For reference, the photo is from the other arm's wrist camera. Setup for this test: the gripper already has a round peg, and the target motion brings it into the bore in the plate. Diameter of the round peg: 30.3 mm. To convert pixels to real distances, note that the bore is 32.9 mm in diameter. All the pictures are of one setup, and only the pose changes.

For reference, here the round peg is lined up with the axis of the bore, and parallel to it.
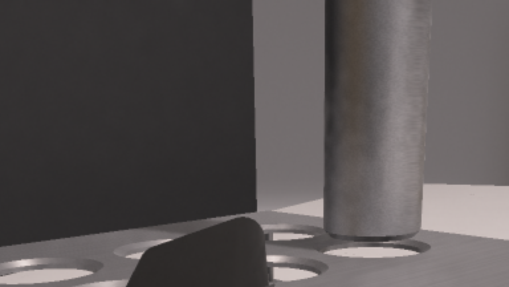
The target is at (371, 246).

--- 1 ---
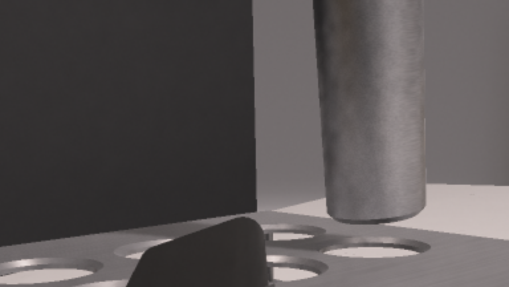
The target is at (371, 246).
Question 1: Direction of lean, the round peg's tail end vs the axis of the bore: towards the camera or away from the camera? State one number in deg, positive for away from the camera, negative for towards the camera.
-5
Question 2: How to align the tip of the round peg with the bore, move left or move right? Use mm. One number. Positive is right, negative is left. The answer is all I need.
-1.2

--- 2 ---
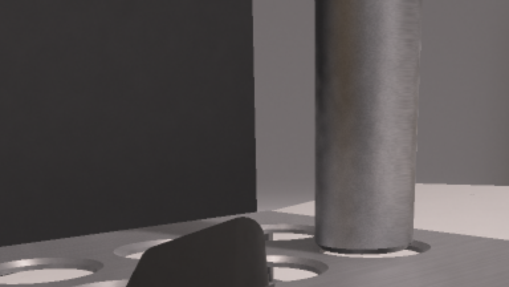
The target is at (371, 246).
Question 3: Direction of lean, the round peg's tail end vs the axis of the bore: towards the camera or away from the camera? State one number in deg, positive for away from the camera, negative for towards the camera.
0
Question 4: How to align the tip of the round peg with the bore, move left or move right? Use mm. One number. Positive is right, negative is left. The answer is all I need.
2.4

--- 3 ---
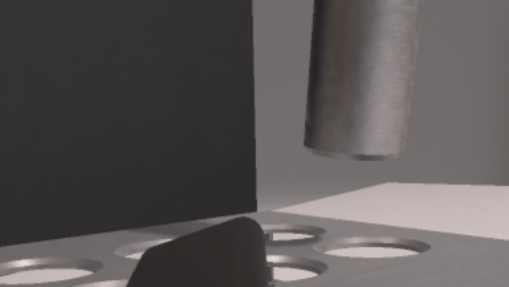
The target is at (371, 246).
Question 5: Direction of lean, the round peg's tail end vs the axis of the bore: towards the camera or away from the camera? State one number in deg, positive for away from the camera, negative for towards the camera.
-4
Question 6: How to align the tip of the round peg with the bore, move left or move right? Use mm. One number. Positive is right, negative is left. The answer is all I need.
6.3

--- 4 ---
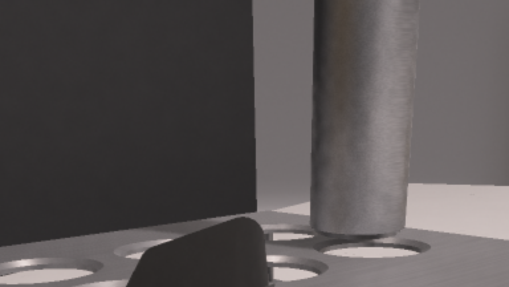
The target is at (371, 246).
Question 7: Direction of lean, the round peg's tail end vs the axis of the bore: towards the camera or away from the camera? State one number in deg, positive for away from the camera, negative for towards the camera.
-3
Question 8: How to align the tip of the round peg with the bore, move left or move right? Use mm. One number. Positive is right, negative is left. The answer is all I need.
4.7

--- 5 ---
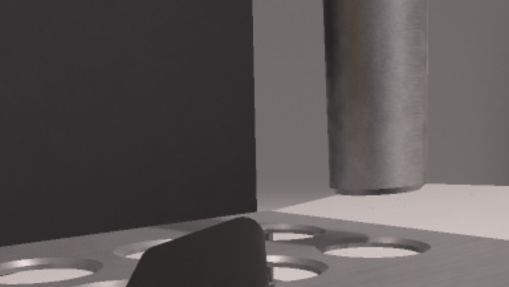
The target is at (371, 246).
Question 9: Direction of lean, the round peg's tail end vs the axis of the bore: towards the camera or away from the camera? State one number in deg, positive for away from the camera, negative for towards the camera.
0
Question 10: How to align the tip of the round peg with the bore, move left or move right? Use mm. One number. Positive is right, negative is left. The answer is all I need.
-1.6

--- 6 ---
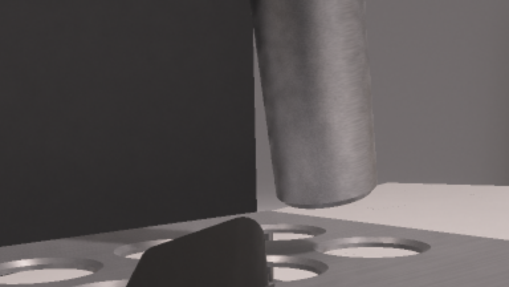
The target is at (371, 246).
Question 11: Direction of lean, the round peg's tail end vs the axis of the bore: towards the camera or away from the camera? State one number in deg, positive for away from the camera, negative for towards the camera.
-10
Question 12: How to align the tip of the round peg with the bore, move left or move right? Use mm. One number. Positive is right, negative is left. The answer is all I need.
13.7

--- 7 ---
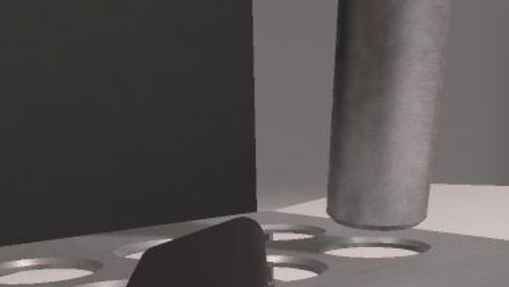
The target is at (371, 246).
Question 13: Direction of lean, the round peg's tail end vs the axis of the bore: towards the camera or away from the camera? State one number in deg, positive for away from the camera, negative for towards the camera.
-6
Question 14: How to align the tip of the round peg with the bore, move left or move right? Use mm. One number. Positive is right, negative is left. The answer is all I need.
-1.1
